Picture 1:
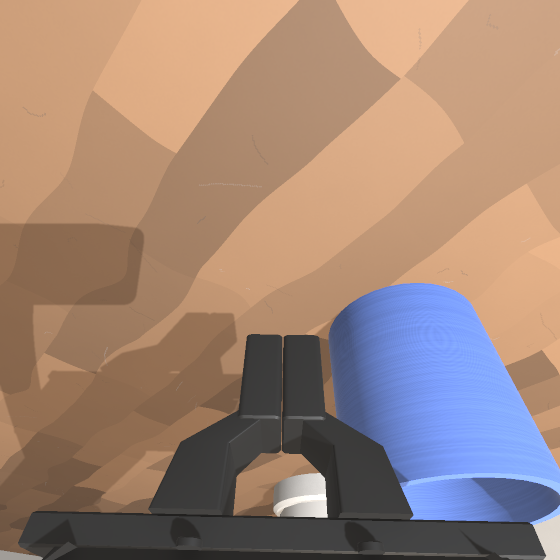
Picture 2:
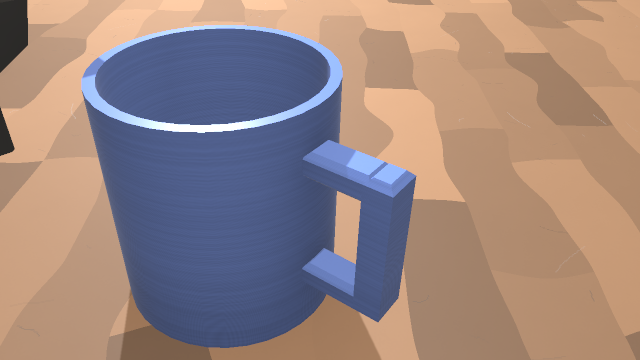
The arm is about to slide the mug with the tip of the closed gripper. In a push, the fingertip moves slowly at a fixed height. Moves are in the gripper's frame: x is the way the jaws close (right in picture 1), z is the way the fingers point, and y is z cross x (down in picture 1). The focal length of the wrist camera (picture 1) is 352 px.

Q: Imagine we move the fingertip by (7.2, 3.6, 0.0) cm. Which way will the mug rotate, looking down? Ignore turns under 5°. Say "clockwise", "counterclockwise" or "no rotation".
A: clockwise

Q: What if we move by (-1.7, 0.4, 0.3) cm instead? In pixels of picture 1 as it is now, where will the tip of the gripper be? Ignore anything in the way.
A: (232, 354)

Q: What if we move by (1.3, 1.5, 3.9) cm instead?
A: (314, 301)
